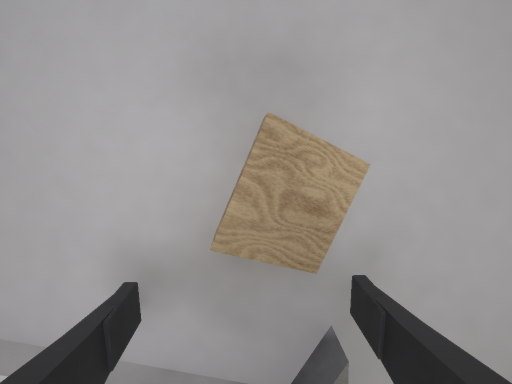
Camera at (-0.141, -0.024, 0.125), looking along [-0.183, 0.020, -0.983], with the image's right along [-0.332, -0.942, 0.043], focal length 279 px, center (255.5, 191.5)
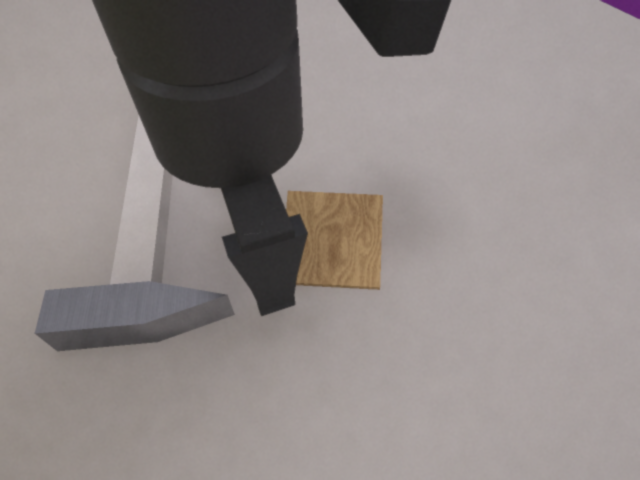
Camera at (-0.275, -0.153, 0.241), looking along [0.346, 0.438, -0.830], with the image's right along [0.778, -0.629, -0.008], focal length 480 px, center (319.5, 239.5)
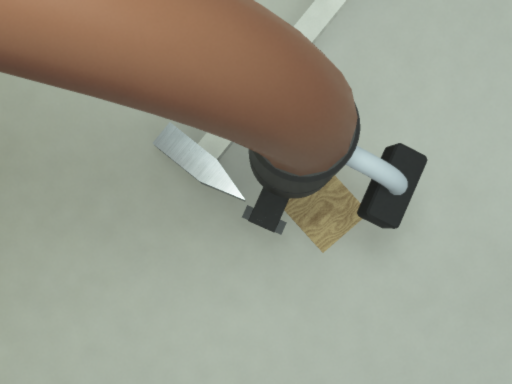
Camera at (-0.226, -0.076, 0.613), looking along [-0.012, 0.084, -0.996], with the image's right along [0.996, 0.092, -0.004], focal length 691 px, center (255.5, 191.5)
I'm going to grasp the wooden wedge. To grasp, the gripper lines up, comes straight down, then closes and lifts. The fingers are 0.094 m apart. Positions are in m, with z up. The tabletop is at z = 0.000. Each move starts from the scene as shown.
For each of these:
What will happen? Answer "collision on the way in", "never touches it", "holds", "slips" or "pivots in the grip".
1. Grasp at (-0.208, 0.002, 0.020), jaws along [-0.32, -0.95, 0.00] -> never touches it
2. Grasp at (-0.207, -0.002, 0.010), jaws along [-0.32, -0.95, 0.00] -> never touches it
